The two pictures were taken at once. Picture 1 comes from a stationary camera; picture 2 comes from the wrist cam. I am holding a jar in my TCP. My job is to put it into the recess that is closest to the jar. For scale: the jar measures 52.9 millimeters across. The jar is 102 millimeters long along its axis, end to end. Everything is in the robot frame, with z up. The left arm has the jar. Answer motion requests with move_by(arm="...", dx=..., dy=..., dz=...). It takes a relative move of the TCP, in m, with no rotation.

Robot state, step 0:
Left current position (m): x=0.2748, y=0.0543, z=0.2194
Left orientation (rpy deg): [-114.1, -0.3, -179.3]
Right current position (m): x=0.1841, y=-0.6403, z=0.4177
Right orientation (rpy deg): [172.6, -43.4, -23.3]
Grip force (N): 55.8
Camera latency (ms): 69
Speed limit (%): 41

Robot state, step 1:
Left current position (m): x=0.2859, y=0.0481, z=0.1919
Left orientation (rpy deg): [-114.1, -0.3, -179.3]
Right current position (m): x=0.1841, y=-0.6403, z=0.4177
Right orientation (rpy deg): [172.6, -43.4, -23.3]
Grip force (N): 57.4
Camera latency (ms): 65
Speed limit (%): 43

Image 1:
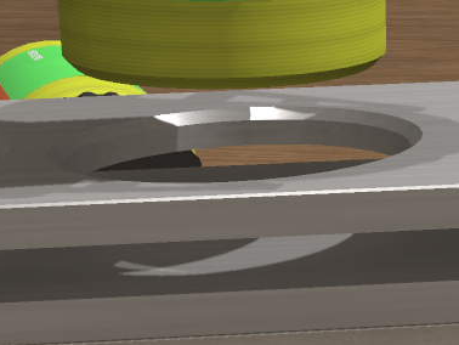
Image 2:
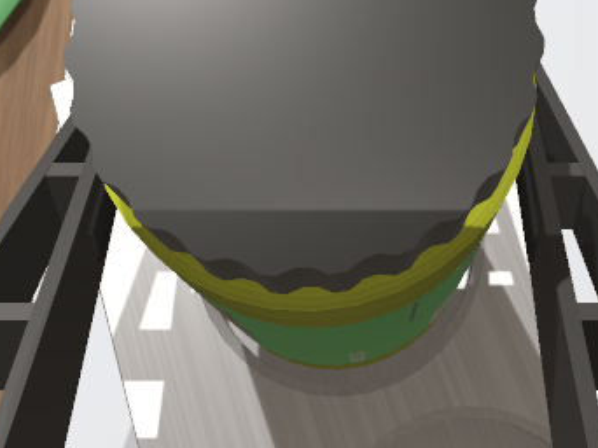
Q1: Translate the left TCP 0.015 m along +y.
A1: move_by(arm="left", dx=0.0000, dy=0.0150, dz=0.0000)

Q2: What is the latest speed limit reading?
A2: 43%
